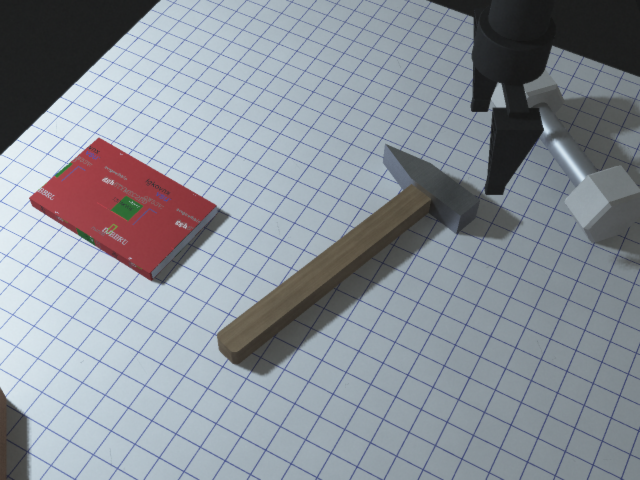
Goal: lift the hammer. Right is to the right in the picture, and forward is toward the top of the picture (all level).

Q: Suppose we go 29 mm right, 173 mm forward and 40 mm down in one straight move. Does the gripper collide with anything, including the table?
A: Yes.
